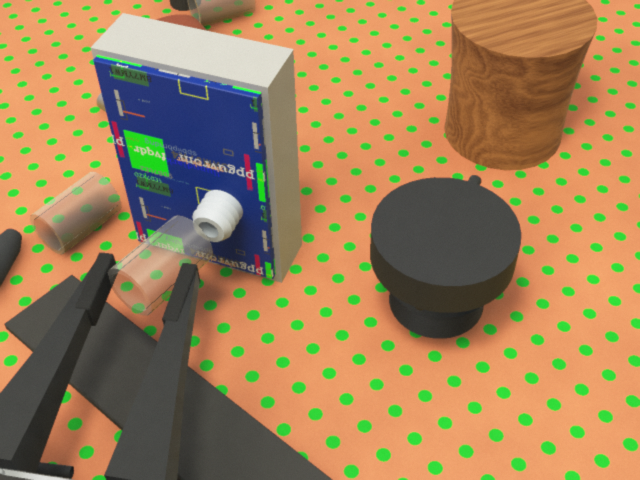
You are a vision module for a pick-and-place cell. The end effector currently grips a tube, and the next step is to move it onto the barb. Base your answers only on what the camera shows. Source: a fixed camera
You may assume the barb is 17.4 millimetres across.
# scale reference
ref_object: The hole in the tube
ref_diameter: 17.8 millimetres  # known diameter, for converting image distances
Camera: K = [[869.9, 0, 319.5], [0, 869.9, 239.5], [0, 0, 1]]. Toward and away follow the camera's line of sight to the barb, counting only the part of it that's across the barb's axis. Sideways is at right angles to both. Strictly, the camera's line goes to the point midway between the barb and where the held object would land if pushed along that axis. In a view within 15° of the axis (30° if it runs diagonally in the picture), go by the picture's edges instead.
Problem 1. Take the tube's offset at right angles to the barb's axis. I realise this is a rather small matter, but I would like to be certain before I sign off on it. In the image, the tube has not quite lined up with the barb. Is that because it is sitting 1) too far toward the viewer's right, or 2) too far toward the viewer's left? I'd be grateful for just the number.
2
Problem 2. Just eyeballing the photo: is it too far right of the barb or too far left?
It's too far left.
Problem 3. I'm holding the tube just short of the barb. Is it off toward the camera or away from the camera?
It's off away from the camera.
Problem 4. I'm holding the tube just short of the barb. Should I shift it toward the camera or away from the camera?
I should shift it toward the camera.
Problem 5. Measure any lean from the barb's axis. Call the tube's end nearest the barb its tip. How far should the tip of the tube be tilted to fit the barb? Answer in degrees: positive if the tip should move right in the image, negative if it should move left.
-14°
